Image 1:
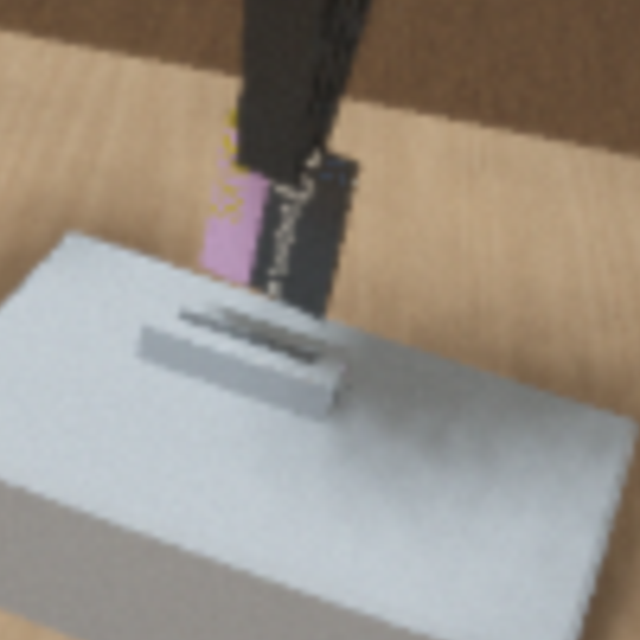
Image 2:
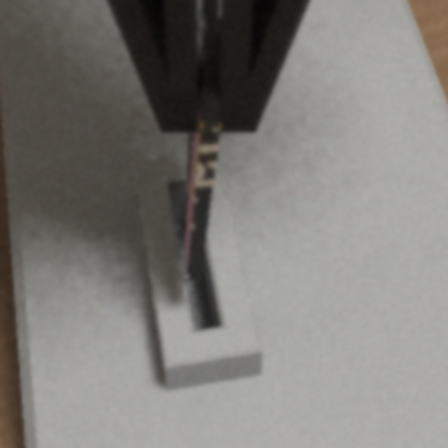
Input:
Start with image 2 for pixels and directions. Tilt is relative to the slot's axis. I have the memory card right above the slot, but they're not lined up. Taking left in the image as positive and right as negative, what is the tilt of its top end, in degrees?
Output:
-5.3°

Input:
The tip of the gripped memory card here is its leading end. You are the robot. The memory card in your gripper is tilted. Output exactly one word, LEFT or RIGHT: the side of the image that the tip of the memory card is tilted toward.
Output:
LEFT

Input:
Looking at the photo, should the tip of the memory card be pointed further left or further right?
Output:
It should be pointed further right.

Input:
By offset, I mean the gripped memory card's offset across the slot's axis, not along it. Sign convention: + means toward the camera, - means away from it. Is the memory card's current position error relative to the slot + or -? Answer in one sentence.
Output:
The error is -.

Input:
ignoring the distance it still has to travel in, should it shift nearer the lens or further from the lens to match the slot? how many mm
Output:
nearer the lens, 0.7 mm

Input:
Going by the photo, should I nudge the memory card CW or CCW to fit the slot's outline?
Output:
Nudge it 9.8° CCW.
